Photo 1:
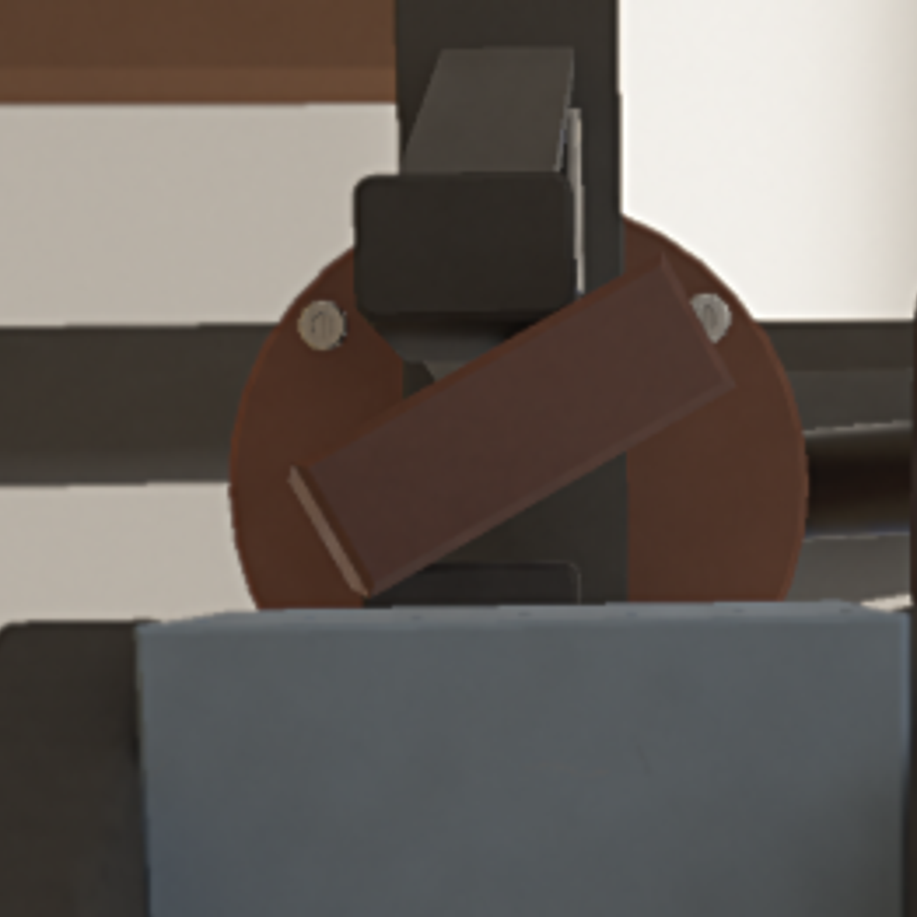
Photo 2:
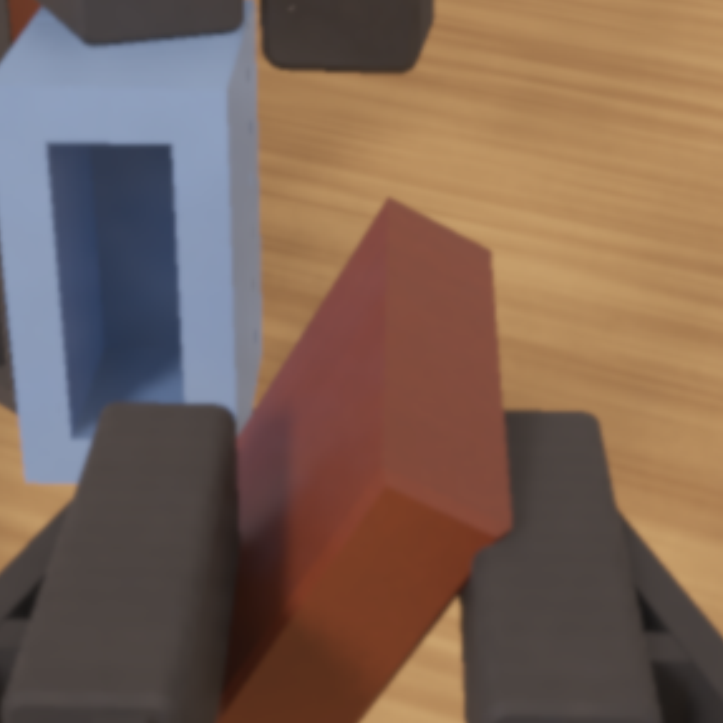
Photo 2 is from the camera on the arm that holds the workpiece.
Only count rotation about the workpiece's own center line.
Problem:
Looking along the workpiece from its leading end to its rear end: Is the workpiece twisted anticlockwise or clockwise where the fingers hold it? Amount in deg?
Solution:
anticlockwise, 28.8°
